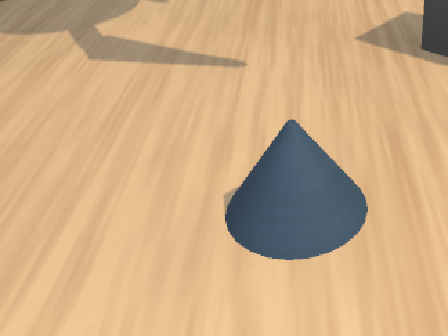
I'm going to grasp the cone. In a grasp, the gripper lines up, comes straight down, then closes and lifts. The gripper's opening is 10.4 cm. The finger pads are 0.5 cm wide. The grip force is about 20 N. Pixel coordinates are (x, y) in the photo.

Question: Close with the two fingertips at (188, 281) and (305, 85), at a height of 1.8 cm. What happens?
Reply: It slips out as the fingers close.
